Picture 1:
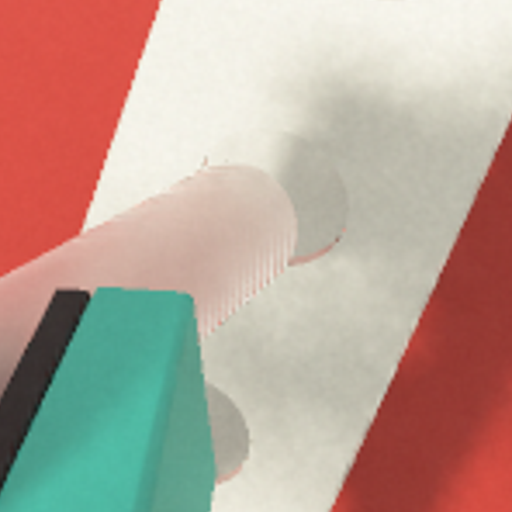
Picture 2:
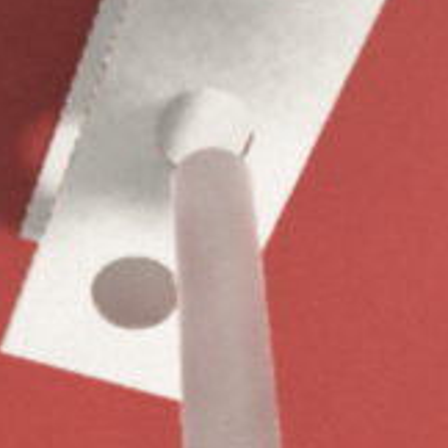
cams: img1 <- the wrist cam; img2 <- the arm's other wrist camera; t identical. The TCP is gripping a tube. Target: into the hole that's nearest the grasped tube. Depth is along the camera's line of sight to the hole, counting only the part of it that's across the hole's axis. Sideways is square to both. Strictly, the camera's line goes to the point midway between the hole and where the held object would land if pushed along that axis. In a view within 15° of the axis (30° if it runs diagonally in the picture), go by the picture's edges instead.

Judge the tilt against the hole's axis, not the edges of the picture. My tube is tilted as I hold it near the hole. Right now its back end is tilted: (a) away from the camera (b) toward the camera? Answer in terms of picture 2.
a

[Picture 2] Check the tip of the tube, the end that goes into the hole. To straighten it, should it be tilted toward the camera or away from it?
Away from it

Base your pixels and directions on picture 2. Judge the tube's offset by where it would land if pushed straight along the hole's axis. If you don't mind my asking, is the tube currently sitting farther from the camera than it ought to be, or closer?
farther

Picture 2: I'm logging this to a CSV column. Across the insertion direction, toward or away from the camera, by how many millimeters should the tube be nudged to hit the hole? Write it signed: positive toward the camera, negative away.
1.8
